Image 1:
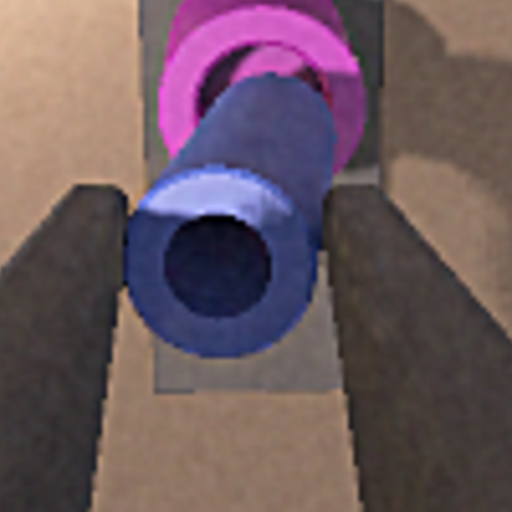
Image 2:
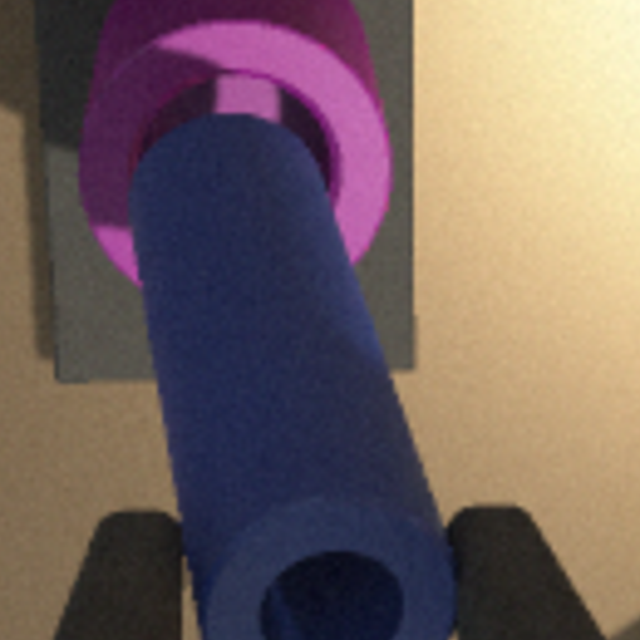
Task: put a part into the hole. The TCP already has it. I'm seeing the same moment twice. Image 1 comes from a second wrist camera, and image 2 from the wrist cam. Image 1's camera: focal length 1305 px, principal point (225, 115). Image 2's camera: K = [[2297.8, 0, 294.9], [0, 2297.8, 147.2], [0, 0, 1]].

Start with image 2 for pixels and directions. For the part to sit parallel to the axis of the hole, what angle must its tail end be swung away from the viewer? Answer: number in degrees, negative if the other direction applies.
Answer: -7
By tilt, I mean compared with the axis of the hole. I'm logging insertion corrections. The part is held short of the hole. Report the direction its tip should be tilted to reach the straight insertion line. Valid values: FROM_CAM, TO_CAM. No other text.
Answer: FROM_CAM
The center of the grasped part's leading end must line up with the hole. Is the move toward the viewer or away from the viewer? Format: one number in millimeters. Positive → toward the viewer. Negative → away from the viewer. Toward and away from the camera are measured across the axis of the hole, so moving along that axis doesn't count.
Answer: -0.9
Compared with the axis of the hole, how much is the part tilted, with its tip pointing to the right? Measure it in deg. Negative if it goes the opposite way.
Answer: -6
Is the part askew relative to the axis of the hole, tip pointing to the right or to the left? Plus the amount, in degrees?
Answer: 6° left
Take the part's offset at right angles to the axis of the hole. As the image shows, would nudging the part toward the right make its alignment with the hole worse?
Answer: No
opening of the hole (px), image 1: (262, 109)
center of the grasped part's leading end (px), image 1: (270, 137)
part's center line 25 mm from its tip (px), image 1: (255, 174)
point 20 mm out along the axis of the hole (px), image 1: (266, 150)
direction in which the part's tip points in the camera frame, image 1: [0.11, -0.17, 0.98]
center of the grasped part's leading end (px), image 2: (225, 202)
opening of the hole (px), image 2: (235, 172)
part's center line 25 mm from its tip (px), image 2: (258, 329)
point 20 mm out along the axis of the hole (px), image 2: (236, 240)
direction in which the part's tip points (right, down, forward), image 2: [-0.14, -0.42, 0.90]
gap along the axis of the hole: 11.6 mm
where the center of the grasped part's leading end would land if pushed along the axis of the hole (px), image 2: (225, 164)
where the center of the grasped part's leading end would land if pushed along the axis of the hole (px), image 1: (268, 114)
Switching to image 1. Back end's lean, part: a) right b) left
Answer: b
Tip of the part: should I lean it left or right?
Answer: Left.
